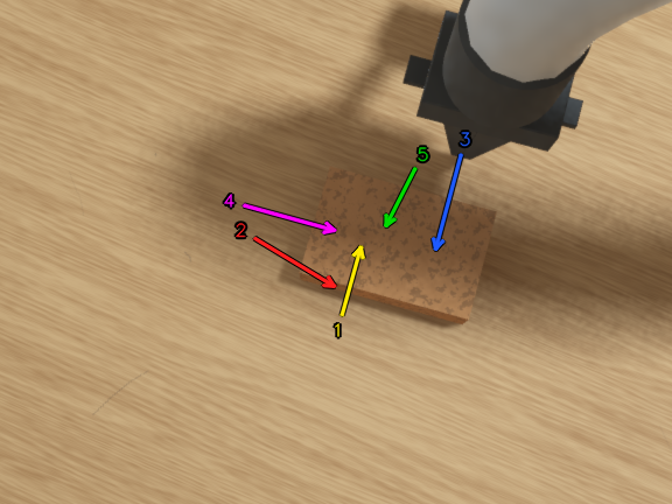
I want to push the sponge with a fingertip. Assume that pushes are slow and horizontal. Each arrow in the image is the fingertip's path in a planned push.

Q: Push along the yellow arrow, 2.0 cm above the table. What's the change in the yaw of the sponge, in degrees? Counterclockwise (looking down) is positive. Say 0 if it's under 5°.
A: -16
